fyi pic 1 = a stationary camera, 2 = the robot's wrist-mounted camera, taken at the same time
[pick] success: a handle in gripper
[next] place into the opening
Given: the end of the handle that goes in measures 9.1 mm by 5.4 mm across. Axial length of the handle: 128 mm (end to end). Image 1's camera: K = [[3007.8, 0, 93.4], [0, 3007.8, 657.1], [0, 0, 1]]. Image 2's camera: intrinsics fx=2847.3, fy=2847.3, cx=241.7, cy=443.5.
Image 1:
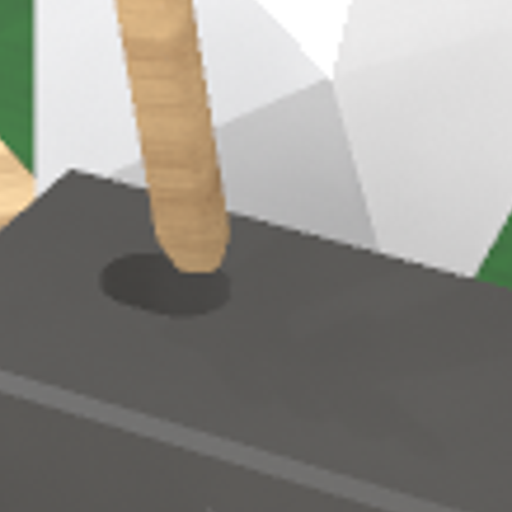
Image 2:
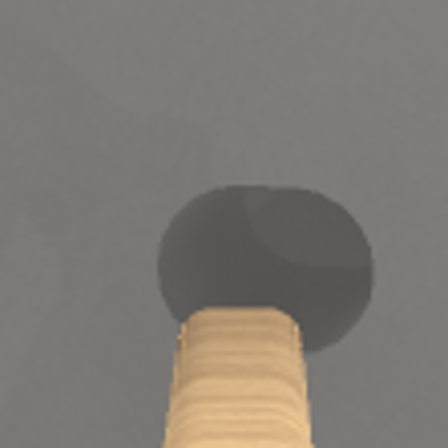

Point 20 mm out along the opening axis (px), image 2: (212, 325)
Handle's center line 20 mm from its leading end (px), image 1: (172, 109)
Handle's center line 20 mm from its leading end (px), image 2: (238, 388)
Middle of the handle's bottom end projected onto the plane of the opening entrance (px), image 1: (198, 269)
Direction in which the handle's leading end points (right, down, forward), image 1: [0.17, 0.81, 0.56]
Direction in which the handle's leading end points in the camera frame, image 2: [0.00, -0.22, 0.98]

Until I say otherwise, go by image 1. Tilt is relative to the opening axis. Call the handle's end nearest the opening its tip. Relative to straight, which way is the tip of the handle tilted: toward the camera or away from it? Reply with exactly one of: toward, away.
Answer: toward
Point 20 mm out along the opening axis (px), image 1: (169, 130)

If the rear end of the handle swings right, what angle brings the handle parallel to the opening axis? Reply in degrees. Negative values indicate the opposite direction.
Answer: 10
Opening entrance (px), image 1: (166, 284)
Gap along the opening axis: 0.6 mm
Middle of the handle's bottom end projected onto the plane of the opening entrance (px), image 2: (241, 332)

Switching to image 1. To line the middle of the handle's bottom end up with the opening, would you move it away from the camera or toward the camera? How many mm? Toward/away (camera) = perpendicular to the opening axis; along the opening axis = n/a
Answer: 3.4 mm toward

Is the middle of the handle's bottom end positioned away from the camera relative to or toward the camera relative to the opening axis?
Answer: Away
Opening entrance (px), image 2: (264, 270)
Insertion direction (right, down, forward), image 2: [0.18, -0.24, 0.95]
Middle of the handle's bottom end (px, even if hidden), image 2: (239, 334)
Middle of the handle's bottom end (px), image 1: (198, 265)

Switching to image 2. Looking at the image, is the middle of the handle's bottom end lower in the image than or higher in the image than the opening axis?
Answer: Lower

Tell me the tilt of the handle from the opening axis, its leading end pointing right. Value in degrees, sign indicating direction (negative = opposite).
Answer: -10

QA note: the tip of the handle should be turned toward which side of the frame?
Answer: Right
